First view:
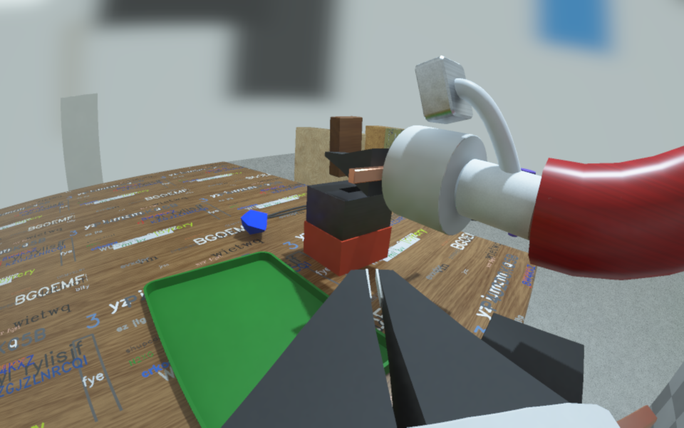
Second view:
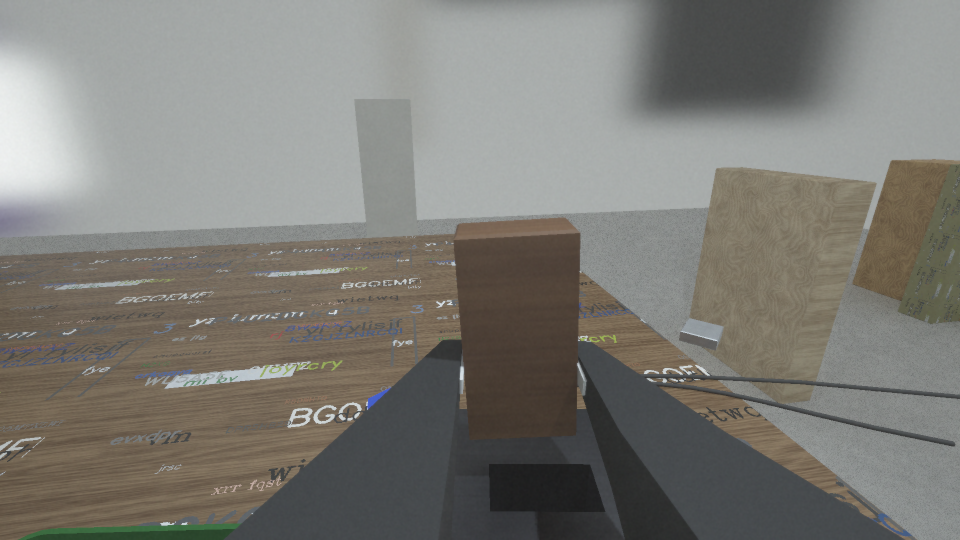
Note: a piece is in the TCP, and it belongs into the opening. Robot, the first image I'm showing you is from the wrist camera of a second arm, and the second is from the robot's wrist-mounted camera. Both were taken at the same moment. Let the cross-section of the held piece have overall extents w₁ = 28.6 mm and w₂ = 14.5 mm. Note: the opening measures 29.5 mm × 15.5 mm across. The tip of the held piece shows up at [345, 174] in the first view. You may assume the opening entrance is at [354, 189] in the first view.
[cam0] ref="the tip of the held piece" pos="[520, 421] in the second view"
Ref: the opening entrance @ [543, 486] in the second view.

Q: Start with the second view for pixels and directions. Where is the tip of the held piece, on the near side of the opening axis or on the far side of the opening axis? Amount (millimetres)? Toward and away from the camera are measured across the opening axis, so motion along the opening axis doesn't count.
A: 8.5 mm to the far side
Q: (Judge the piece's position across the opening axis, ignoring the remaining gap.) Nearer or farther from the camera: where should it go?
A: nearer
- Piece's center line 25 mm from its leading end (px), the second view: [517, 344]
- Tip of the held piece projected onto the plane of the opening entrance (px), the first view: [344, 187]
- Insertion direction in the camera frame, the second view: [0.01, 0.95, 0.32]
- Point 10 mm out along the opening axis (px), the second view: [545, 457]
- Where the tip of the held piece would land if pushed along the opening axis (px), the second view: [518, 459]
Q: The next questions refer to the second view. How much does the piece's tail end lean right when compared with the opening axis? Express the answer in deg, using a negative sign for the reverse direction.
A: -3
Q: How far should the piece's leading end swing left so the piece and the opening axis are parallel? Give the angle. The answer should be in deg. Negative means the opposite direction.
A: 3
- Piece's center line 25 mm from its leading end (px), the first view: [345, 149]
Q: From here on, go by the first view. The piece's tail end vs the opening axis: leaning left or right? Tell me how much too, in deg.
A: 2 deg left
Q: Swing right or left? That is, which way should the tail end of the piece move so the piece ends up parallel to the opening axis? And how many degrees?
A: 2 deg right
